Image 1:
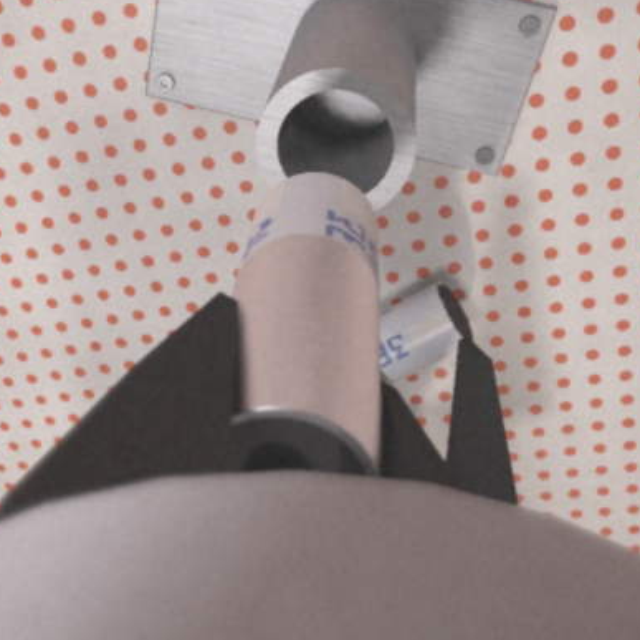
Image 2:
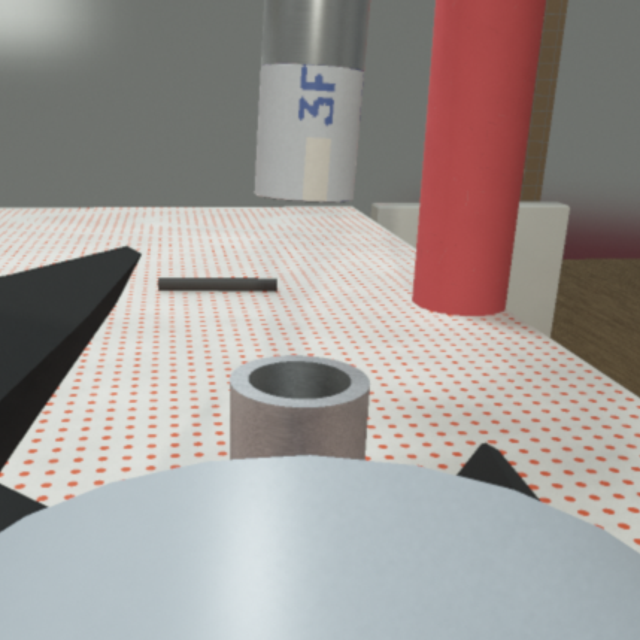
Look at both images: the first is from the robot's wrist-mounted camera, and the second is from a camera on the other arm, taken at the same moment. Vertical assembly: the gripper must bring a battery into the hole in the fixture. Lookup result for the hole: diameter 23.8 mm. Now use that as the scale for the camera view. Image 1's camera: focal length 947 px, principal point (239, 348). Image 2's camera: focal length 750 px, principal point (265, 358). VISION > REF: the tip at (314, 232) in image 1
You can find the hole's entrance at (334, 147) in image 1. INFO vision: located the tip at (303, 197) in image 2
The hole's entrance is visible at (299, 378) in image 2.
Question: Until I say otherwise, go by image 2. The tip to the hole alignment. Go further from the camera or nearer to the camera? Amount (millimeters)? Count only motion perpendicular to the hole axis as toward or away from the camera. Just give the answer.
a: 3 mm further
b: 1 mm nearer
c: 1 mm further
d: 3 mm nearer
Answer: b

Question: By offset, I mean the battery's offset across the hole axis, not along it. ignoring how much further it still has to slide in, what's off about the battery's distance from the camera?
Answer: it's too far

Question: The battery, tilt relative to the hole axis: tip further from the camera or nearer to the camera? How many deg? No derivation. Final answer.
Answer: Nearer, 3°

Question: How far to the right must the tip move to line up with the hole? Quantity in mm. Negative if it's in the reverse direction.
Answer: 0

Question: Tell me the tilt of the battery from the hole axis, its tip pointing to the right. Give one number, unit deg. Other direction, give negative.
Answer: -2

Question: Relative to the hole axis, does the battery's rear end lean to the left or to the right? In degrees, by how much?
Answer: Right, 2°
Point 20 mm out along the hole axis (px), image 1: (327, 187)
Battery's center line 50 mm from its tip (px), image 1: (293, 391)
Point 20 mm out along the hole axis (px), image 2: (302, 295)
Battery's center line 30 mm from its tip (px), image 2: (314, 46)
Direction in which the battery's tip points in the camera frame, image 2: [-0.06, 0.96, 0.29]
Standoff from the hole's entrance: 41 mm
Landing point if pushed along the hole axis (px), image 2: (297, 377)
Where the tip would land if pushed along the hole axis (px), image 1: (332, 142)
